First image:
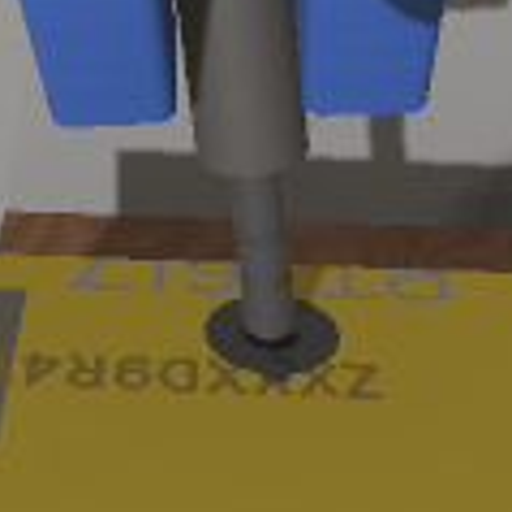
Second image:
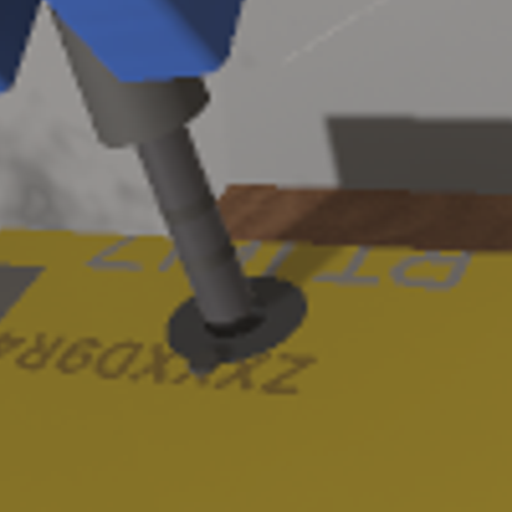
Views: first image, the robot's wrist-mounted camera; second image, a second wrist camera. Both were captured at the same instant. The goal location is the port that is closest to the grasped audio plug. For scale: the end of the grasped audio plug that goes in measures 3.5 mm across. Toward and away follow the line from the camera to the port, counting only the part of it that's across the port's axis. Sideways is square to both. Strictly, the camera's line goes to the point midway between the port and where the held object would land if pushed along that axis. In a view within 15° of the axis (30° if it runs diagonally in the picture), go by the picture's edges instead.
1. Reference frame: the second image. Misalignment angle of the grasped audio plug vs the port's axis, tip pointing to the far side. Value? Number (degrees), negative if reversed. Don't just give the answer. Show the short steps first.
Tip at (232, 314)
10 mm back along its center line: (176, 176)
If it were straight, that would be at (195, 178)
The difference has a component of 8.0 px to the far side
At about 7.55 px/mm, that's 8.0 / 7.55 = 1.1 mm
Its rear end leans asin(1.1 / 10) = 6° that way, so its tip points to the near side
Final answer: -6
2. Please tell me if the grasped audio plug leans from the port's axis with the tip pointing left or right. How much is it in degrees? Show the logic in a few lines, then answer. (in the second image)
Tip at (232, 314)
10 mm back along its center line: (176, 176)
If it were straight, that would be at (195, 178)
The difference has a component of 18.2 px left
At about 16.13 px/mm, that's 18.2 / 16.13 = 1.1 mm
Its rear end leans asin(1.1 / 10) = 6° that way, so its tip points right
Final answer: Right, 6°
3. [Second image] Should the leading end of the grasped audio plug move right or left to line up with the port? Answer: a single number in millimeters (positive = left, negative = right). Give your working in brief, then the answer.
Tip at (232, 314), port at (235, 318)
Gap along the axis ≈ 0.3 mm
Pushed straight in, it lands at (233, 319)
Its miss has a component of 2.3 px left
Scale that way ≈ 15.33 px/mm
Offset = 2.3 / 15.33 = 0.2 mm
Final answer: -0.2
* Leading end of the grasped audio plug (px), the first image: (271, 329)
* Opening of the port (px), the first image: (272, 333)
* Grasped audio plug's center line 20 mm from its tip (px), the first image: (243, 63)
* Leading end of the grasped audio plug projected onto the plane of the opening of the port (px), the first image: (270, 333)
